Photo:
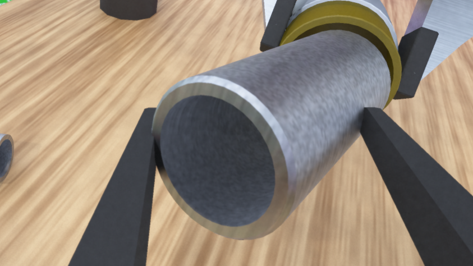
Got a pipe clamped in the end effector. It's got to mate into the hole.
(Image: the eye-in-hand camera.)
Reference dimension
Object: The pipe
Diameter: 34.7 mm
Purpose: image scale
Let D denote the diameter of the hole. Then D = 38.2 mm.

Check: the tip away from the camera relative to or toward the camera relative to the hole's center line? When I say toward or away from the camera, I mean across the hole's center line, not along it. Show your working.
Tip at (334, 81), hole at (333, 76)
Gap along the axis ≈ 6.5 mm
Pushed straight in, it lands at (334, 74)
Its miss has a component of 1.8 px toward the camera
Scale that way ≈ 2.63 px/mm
Offset = 1.8 / 2.63 = 0.7 mm
Answer: Toward
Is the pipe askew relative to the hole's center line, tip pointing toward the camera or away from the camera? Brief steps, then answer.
Tip at (334, 81)
50 mm back along its center line: (263, 128)
If it were straight, that would be at (333, 171)
The difference has a component of 31.2 px toward the camera
At about 3.59 px/mm, that's 31.2 / 3.59 = 8.7 mm
Its rear end leans asin(8.7 / 50) = 10° that way, so its tip points away from the camera
Answer: Away
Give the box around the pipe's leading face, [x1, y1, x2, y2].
[287, 29, 390, 130]
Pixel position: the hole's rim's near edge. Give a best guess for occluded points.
(334, 22)
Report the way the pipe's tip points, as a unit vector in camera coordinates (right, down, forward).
[0.60, -0.27, 0.75]
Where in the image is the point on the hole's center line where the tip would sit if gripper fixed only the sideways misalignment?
(333, 83)
